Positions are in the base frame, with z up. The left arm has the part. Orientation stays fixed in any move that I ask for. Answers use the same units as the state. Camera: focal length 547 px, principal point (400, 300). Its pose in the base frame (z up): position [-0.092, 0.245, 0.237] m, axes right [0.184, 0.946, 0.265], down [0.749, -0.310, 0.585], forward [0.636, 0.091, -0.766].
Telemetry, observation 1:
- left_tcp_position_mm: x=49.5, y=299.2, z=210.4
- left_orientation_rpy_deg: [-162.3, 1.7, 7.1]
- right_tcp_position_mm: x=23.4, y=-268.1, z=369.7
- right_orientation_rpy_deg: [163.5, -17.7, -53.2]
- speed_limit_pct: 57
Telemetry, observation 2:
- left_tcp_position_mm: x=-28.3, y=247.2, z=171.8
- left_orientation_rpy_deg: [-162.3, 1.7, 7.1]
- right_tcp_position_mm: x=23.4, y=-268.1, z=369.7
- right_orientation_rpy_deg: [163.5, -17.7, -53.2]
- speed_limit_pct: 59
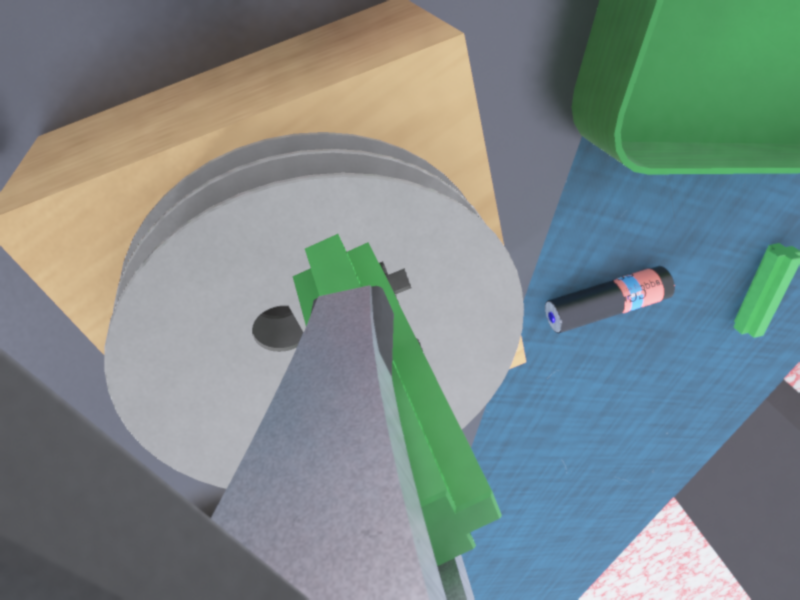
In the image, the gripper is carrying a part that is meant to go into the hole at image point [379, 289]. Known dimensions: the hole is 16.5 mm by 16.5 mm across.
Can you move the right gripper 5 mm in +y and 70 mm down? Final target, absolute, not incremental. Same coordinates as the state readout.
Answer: x=23.4, y=-263.1, z=299.7
